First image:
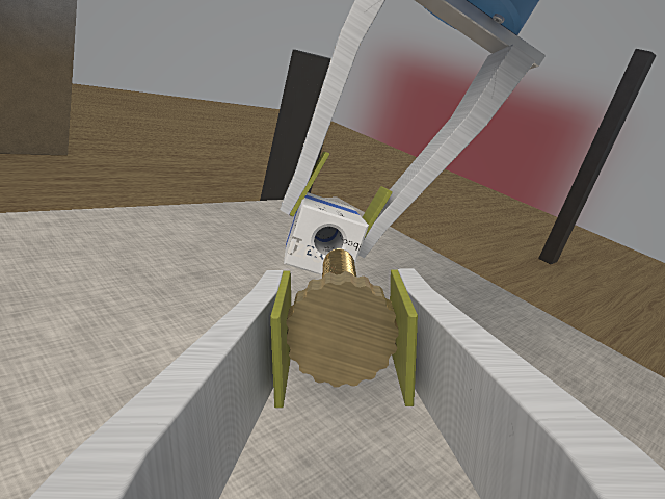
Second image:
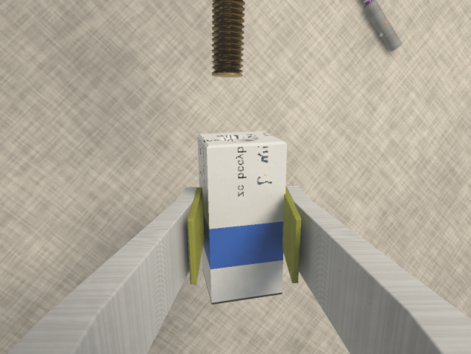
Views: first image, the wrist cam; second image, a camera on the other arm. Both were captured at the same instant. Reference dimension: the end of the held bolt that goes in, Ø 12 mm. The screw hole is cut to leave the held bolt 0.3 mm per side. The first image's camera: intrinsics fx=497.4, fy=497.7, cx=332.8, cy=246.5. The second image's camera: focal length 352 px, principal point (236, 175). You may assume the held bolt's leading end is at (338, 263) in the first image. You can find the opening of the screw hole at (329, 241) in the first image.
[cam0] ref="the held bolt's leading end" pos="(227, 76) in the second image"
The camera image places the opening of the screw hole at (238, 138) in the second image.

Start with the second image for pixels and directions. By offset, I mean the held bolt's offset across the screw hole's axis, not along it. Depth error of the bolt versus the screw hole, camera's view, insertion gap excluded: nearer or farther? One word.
farther
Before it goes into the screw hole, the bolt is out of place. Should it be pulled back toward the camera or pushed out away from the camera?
Pulled back
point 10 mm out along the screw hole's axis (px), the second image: (238, 111)
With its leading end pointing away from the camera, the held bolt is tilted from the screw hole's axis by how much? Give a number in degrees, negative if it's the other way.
-5
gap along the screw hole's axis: 22.5 mm
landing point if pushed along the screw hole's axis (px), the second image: (228, 137)
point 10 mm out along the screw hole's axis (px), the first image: (330, 246)
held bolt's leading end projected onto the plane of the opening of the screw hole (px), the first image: (334, 250)
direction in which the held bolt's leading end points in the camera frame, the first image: [0.00, -0.25, 0.97]
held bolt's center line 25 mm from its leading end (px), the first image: (339, 285)
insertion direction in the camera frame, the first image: [-0.07, -0.20, 0.98]
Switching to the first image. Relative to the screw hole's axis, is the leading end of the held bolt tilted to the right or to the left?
right
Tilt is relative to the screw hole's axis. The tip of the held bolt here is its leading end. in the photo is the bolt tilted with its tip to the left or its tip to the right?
right
